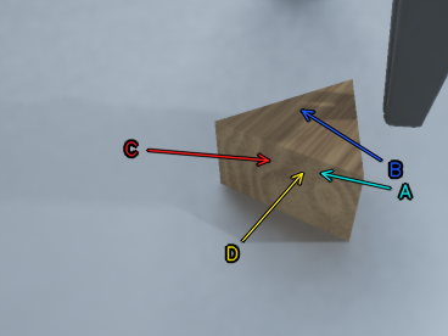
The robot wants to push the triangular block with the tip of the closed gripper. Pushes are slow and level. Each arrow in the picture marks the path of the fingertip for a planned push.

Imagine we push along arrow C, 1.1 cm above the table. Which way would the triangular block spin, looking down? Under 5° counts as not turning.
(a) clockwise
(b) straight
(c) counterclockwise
c
